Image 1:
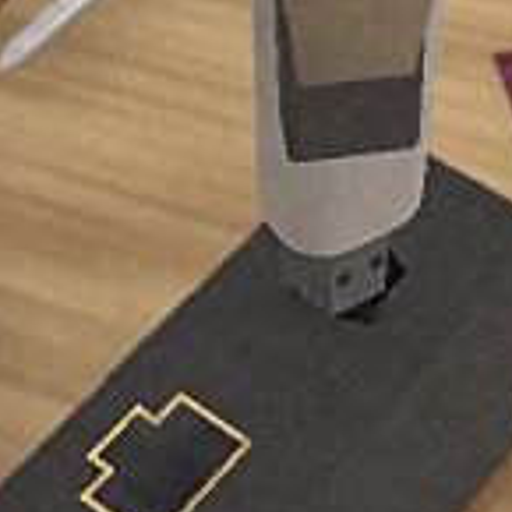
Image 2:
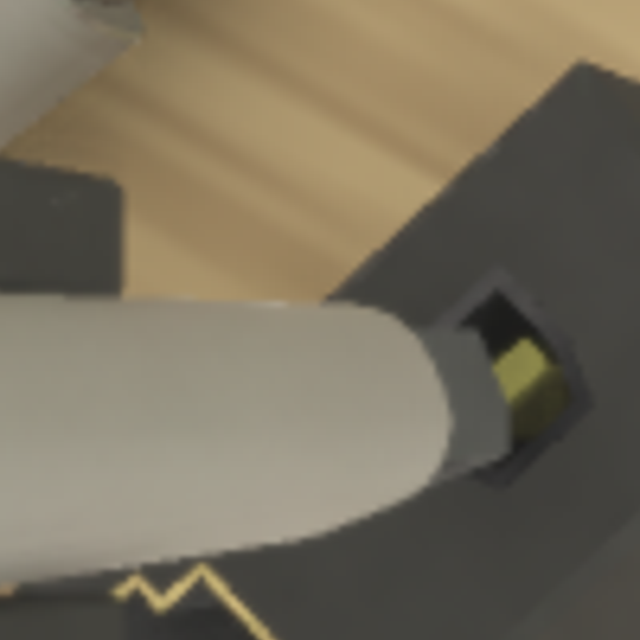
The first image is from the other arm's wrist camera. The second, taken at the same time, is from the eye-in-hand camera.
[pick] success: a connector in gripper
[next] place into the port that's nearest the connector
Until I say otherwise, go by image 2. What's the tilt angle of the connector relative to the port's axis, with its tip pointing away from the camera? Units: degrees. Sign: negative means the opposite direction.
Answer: 1
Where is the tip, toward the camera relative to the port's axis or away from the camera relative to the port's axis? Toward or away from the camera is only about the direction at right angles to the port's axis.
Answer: away
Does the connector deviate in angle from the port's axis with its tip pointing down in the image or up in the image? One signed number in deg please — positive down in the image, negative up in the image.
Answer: -3
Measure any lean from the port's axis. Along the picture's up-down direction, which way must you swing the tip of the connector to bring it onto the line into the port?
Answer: Downward
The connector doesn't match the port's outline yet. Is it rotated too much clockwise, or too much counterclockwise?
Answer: It's rotated too much clockwise.
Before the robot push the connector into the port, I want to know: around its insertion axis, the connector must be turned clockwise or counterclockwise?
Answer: Counterclockwise
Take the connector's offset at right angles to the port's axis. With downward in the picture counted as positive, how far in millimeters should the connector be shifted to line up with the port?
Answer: -2 mm
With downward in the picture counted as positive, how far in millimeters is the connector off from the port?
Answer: +2 mm
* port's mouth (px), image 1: (353, 271)
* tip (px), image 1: (336, 276)
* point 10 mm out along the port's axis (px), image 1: (353, 204)
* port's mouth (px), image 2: (491, 386)
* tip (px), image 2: (441, 414)
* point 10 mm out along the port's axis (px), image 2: (396, 382)
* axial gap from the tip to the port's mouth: 2 mm
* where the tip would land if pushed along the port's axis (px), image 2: (460, 415)
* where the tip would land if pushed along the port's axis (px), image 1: (336, 289)
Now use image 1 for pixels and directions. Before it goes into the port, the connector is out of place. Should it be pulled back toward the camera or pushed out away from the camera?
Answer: Pushed out
